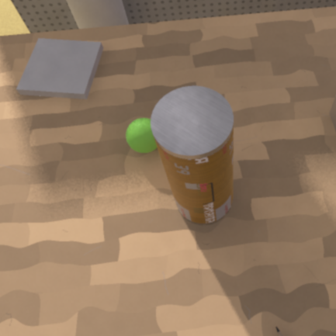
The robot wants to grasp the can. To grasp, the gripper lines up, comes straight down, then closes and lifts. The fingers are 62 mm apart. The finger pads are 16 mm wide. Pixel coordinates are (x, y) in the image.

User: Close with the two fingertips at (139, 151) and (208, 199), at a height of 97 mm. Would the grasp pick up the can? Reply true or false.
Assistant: false
